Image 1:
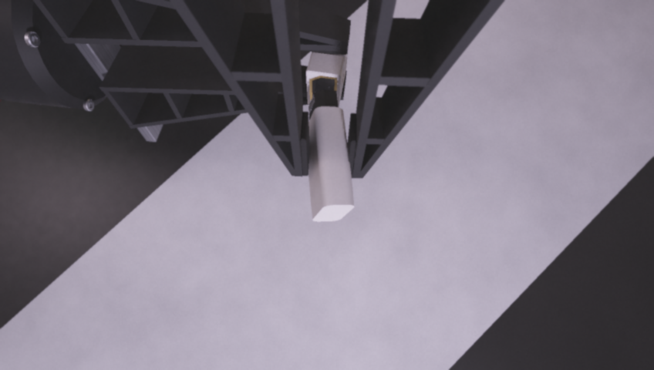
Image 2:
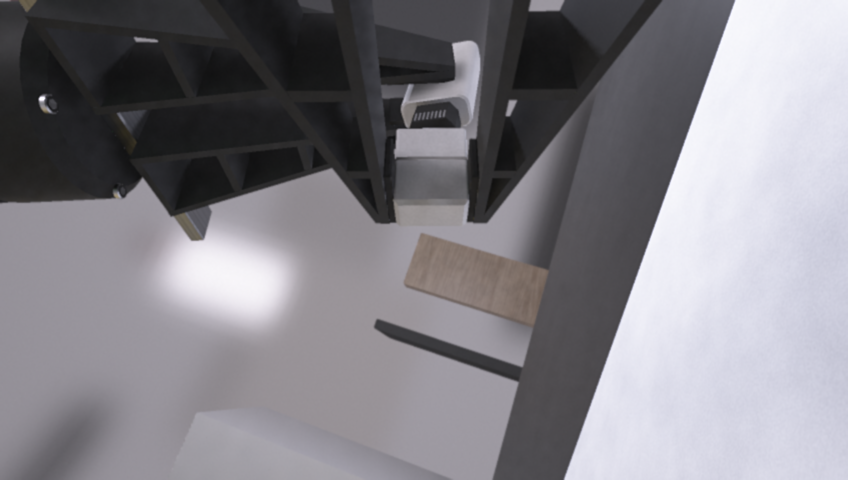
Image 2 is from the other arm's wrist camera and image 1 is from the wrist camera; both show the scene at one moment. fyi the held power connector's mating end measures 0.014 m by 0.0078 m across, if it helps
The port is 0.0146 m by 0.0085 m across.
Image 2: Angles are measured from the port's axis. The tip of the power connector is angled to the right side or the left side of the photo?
It is angled to the left side.
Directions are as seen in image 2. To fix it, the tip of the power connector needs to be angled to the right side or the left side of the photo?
It needs to be angled to the right side.
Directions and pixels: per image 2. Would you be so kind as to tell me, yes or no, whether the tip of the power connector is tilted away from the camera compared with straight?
No
